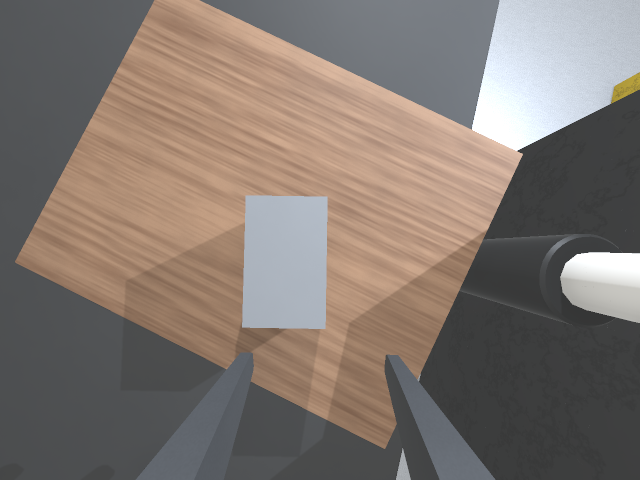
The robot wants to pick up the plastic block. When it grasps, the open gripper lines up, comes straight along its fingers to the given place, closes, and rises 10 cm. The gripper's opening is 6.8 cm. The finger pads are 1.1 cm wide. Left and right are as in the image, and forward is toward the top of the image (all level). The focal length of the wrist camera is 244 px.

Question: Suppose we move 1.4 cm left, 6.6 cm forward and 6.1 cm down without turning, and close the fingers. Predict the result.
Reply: A finger hits the plastic block on the way in.

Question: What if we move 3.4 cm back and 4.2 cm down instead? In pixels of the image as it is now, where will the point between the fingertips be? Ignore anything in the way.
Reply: (319, 382)

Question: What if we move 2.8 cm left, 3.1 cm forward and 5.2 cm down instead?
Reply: (280, 285)
